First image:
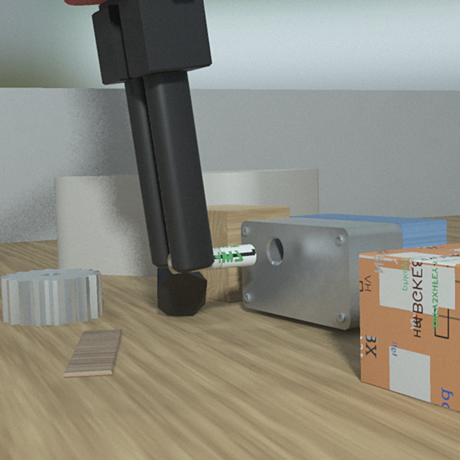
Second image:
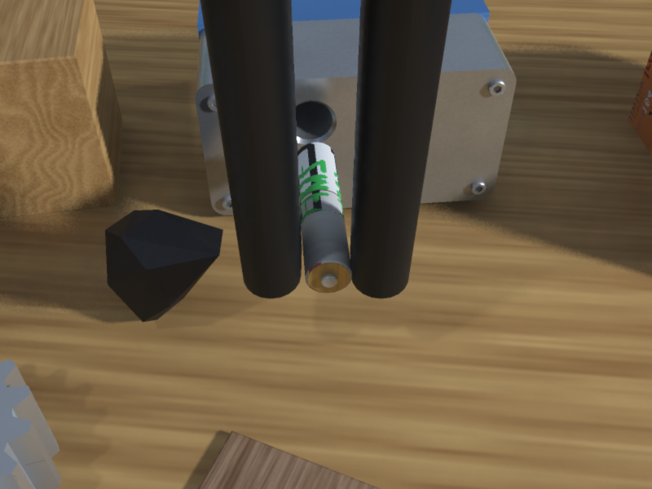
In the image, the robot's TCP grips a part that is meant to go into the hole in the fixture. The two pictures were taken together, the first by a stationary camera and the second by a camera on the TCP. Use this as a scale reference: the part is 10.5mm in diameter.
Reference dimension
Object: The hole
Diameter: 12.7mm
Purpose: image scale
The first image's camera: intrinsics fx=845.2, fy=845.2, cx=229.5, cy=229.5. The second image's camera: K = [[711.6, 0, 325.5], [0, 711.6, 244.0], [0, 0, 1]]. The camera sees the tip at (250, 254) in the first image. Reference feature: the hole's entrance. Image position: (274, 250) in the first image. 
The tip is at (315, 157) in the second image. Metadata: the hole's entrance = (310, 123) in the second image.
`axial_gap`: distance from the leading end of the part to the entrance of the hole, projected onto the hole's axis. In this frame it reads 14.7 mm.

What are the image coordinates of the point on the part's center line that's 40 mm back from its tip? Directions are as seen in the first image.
(180, 261)
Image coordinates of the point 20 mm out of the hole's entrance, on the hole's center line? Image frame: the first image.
(241, 254)
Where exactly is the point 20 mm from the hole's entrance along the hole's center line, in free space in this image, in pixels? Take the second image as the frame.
(315, 167)
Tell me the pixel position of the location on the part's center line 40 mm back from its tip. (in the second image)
(327, 265)
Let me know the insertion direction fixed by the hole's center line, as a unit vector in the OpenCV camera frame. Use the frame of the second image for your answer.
[-0.09, -0.69, 0.71]
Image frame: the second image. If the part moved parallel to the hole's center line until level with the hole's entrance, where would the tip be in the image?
(311, 125)
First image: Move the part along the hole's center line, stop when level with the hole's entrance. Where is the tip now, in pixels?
(275, 252)
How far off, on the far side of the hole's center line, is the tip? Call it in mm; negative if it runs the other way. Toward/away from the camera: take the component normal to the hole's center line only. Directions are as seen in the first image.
-0.1
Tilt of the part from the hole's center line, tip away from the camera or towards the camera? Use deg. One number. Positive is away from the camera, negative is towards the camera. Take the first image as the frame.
0
